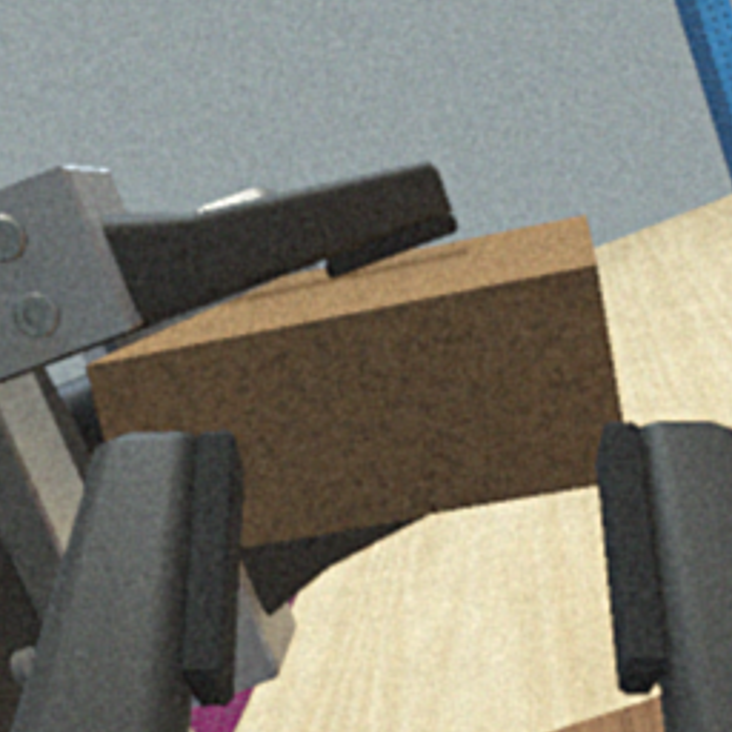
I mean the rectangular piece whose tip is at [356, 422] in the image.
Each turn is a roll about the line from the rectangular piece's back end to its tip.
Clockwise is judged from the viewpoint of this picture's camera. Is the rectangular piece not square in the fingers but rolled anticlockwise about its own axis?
no
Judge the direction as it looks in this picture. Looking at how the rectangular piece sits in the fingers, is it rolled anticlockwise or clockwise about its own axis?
clockwise
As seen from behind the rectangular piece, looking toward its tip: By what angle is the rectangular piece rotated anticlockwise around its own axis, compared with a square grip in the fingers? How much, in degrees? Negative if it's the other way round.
8.6
